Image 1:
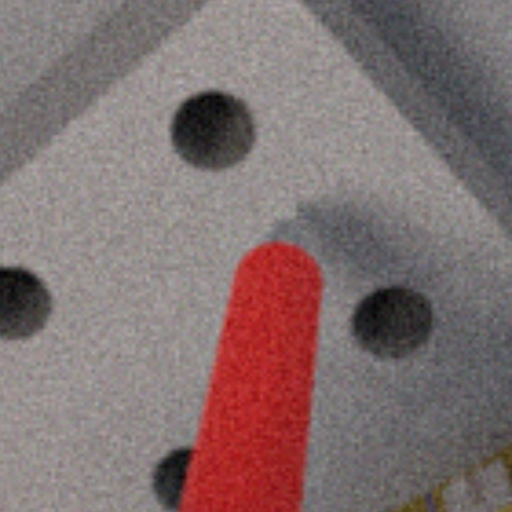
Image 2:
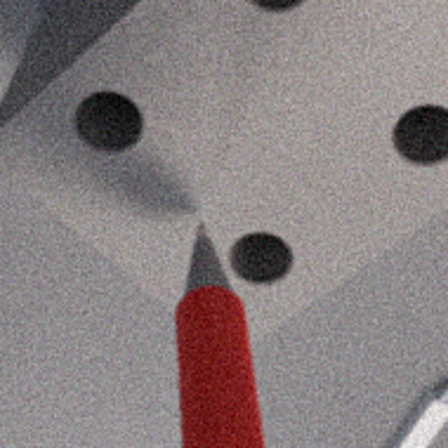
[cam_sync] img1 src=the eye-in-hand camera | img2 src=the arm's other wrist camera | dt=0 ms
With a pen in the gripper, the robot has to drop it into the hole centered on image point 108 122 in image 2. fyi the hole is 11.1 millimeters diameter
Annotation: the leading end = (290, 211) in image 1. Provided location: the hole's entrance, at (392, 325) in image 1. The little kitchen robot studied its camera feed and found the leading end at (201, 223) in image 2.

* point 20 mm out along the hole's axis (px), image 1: (410, 390)
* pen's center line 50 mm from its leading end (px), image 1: (262, 378)
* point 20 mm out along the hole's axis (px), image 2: (91, 186)
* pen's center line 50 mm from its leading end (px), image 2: (222, 434)
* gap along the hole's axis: 3.2 mm
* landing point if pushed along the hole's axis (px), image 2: (202, 213)
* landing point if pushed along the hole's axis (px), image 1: (288, 202)

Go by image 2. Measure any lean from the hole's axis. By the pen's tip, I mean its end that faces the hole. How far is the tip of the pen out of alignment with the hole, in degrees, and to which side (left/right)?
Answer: 6 degrees, left

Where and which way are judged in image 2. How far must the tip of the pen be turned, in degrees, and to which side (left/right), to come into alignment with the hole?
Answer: 6 degrees, right

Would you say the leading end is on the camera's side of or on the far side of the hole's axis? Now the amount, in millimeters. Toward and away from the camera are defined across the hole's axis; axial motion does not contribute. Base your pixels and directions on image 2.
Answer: far side, 14.3 mm

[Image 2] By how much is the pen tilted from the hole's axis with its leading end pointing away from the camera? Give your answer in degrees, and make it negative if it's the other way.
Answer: 1

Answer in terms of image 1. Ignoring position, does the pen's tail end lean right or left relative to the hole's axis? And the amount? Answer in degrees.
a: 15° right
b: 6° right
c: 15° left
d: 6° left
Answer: d

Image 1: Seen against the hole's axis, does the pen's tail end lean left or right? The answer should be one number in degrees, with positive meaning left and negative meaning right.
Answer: 6
